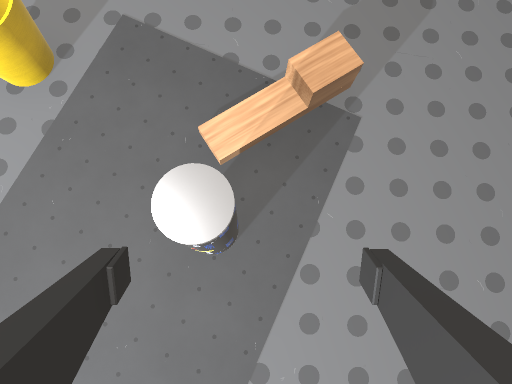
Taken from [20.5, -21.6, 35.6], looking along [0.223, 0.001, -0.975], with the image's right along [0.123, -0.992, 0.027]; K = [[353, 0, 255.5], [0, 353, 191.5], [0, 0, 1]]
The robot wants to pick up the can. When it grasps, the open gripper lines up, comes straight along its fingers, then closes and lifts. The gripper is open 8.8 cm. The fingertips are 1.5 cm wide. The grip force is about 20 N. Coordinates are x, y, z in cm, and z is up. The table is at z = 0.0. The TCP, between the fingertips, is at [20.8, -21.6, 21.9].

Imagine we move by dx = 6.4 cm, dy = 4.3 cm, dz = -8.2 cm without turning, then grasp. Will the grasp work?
No
